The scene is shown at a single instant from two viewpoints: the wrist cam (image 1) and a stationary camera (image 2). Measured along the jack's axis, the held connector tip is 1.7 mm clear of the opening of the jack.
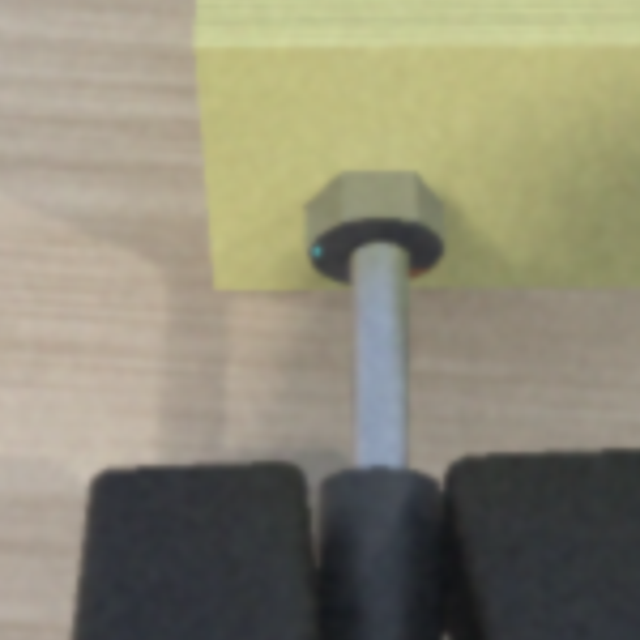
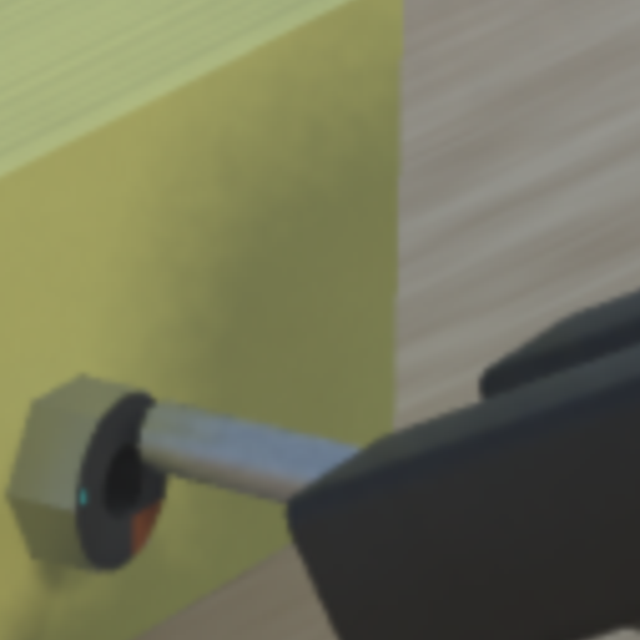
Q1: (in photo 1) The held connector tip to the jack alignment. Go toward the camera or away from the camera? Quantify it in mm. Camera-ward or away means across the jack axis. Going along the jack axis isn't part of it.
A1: Away, 3 mm
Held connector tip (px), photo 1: [380, 251]
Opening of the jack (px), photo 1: [376, 253]
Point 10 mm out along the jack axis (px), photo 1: [381, 375]
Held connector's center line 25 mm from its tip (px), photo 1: [380, 592]
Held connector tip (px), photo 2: [150, 433]
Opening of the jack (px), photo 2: [123, 481]
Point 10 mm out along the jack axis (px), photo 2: [282, 518]
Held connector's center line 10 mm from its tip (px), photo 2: [307, 472]
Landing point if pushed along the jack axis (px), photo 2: [123, 426]
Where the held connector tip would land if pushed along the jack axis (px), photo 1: [379, 230]
